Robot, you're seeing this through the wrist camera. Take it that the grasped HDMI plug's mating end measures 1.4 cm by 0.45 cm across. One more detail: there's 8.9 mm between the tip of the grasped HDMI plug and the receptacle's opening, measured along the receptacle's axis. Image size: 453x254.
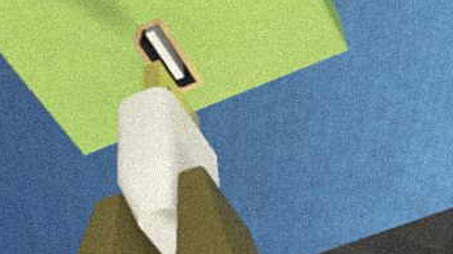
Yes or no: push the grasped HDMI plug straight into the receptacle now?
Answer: Yes. It's lined up and straight, so slide it straight in.
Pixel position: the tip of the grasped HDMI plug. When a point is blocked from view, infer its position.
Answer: (166, 93)
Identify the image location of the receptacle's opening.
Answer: (165, 58)
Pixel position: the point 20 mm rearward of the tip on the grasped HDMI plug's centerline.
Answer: (170, 183)
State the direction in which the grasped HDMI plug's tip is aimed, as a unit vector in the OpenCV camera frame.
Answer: [-0.04, -0.68, 0.74]
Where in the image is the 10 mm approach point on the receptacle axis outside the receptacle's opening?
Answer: (167, 98)
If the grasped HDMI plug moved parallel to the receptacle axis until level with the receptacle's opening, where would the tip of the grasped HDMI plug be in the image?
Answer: (165, 58)
